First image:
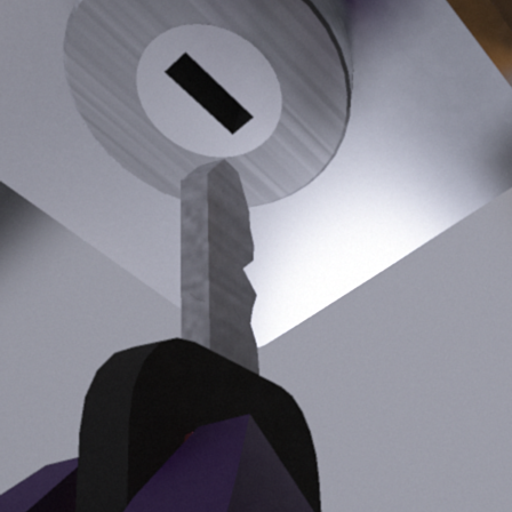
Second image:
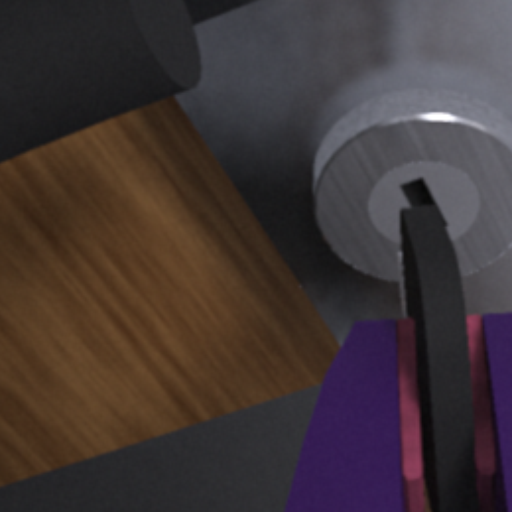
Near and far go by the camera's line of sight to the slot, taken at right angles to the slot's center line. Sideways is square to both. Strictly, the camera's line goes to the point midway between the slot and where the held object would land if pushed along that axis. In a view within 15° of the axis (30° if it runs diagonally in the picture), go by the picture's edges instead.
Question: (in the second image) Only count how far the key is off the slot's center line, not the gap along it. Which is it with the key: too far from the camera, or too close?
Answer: Too close to the camera, 1.3 mm.

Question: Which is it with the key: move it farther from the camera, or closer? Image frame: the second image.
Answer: Move it farther from the camera, 1.3 mm.

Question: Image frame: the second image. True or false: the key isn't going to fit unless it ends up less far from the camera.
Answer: False

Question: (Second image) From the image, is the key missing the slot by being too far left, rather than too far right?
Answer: Yes

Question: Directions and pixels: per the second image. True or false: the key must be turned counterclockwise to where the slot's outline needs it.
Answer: True

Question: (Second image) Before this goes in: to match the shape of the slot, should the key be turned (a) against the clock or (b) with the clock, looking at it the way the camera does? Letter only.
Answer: a

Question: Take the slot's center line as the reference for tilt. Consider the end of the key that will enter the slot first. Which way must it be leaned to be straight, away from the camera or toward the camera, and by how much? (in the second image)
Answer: Toward the camera, 25.4°

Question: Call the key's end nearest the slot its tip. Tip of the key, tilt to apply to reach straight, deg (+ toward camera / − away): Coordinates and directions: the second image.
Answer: 25.4°

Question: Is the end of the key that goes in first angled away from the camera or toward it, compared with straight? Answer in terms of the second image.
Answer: away

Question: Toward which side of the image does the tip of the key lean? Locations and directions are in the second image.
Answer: Left

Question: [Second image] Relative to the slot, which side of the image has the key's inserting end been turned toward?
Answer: Left
